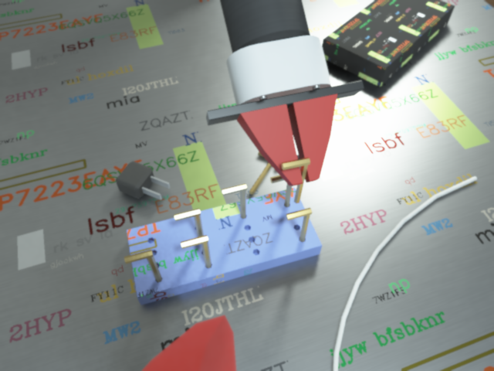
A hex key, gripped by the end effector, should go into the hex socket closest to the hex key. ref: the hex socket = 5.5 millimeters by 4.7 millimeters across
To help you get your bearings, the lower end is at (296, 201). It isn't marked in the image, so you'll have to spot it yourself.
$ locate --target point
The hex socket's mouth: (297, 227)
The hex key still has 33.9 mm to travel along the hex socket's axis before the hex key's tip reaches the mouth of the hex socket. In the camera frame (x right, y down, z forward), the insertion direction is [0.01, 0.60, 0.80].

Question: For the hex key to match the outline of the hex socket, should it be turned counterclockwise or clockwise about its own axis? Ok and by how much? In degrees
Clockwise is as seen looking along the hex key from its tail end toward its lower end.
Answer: Hard to tell from this view: somewhere between 28° clockwise and 17° counterclockwise. I'd look again from closer, or from another side.
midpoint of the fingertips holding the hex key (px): (304, 183)
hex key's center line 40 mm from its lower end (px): (304, 163)
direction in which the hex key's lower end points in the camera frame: [-0.03, 0.60, 0.80]
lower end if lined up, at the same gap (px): (301, 201)
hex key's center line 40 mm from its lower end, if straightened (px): (302, 163)
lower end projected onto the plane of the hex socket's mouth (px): (292, 227)
